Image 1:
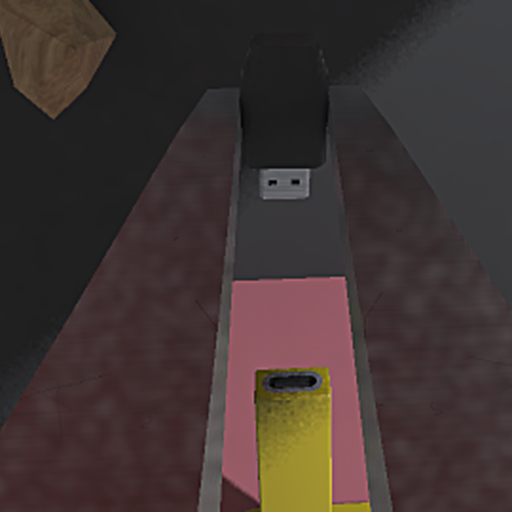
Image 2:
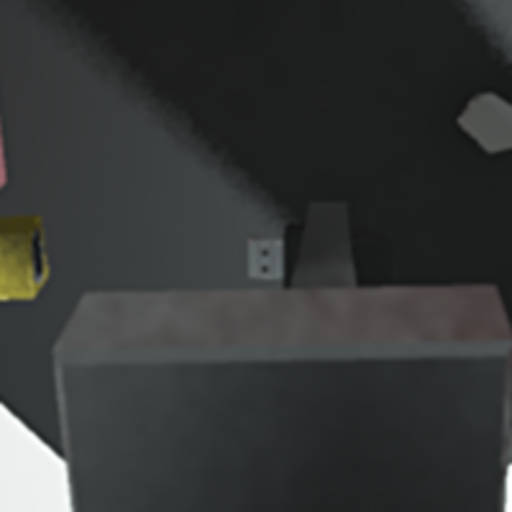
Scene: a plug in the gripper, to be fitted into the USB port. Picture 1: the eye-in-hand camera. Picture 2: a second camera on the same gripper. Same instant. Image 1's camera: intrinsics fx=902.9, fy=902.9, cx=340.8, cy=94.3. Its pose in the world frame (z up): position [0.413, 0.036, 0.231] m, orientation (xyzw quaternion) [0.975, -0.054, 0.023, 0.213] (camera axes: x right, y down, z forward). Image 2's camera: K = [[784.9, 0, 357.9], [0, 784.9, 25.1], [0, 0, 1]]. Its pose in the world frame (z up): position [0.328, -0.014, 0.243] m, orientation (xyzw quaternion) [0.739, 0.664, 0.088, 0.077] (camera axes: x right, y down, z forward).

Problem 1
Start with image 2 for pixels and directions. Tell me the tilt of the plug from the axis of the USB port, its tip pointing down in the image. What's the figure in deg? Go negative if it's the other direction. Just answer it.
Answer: -3
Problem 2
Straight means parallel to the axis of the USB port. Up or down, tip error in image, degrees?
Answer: Up 3°
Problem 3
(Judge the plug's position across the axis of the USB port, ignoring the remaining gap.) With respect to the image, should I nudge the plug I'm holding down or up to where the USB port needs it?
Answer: up
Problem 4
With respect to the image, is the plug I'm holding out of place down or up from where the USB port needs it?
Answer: down
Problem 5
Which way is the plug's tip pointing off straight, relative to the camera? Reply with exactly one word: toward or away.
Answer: away
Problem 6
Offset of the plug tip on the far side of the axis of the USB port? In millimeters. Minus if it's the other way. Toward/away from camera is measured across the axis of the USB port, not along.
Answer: -2.9
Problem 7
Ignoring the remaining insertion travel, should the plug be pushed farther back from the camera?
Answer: Yes.
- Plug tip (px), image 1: (283, 195)
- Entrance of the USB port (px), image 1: (292, 381)
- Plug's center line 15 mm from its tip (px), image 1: (284, 115)
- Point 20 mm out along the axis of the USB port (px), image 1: (290, 294)
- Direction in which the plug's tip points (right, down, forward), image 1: [-0.03, 0.89, 0.46]
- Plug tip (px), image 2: (248, 257)
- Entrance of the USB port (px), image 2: (38, 256)
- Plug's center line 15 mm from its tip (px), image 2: (325, 259)
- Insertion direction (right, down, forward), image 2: [-1.00, 0.01, -0.03]
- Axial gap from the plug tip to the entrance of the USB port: 42.1 mm
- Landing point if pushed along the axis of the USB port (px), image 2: (32, 261)
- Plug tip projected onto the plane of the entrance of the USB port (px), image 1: (289, 393)
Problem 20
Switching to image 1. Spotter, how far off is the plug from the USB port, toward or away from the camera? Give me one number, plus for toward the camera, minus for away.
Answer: +3.0 mm
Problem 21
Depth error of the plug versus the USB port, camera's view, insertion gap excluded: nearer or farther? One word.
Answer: nearer
